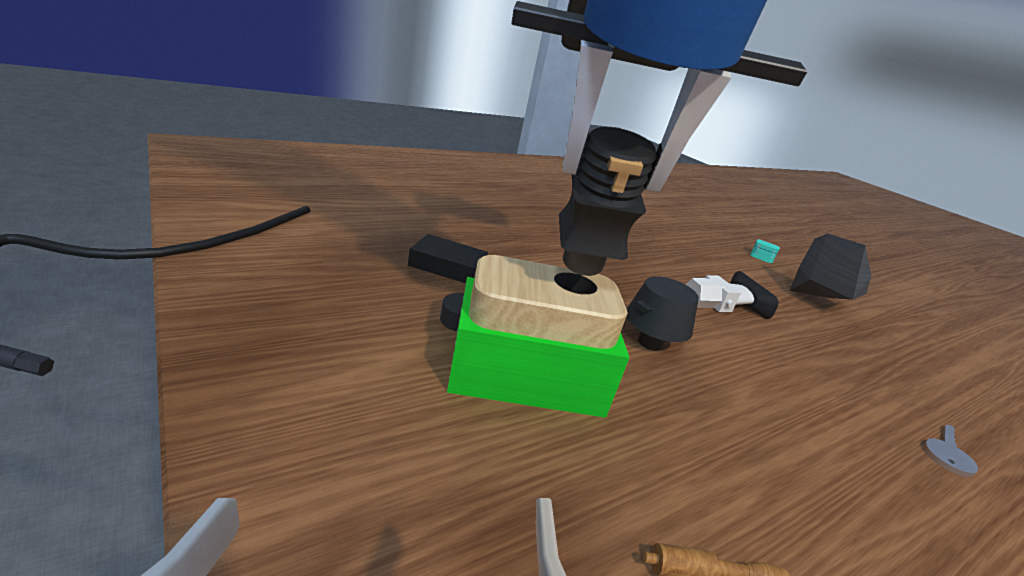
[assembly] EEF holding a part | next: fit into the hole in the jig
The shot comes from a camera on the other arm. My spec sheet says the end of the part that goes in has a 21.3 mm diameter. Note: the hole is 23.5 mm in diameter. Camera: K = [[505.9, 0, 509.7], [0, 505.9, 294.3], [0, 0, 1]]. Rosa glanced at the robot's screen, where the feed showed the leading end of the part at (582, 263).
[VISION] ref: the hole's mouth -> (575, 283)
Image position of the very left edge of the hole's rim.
(554, 276)

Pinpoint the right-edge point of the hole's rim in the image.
(597, 289)

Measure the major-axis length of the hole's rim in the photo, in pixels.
45

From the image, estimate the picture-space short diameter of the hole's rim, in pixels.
19

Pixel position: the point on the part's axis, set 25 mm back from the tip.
(596, 221)

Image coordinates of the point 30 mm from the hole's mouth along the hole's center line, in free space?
(591, 230)

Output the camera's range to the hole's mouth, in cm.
26.7 cm

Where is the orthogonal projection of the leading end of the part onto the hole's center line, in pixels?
(582, 260)

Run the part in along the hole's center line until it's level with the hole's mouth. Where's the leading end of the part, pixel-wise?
(575, 285)

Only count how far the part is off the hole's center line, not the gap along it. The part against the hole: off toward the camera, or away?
toward the camera

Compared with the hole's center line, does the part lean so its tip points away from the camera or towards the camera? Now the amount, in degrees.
12 degrees away

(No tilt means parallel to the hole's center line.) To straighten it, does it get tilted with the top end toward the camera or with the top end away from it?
Top away
